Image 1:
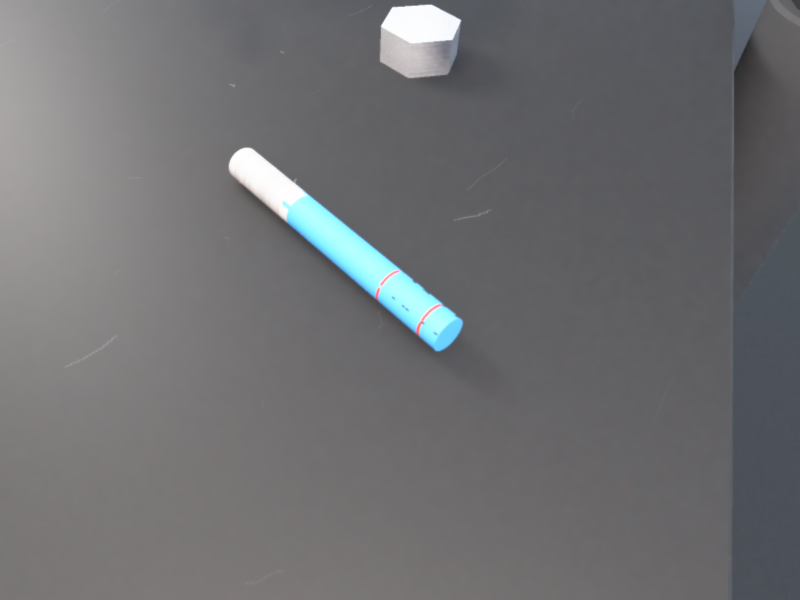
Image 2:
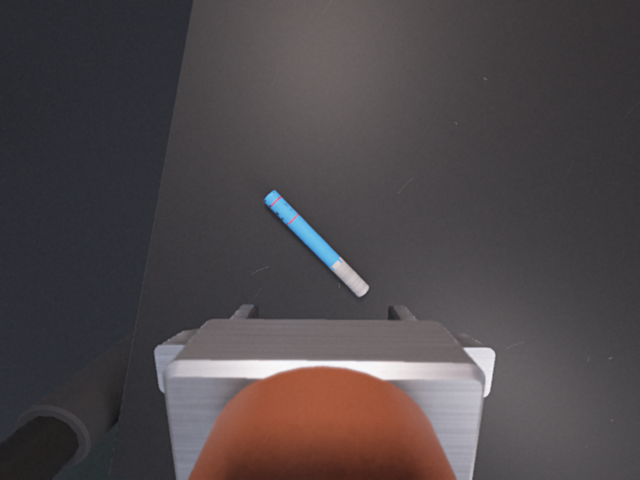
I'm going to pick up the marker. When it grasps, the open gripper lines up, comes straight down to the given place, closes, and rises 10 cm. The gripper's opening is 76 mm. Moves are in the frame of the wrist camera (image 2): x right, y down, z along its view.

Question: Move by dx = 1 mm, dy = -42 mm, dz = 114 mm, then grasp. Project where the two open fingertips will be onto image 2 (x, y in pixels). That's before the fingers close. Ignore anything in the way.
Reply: (286, 244) and (359, 245)

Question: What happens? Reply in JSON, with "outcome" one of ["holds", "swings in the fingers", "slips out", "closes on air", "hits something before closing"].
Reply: {"outcome": "holds"}

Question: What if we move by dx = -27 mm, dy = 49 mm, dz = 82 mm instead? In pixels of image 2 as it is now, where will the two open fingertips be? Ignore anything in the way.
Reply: (251, 343) and (334, 344)

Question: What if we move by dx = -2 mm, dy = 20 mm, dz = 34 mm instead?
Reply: (268, 331) and (372, 332)

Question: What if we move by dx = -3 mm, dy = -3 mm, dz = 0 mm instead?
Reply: (253, 314) and (381, 315)

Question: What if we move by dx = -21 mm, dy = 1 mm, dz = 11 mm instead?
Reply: (231, 314) and (350, 315)

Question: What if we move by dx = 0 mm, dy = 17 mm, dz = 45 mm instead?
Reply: (273, 322) and (371, 323)

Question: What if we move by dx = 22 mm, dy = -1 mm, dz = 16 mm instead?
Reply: (299, 309) and (415, 310)

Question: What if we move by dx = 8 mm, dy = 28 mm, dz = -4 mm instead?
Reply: (271, 369) and (403, 371)
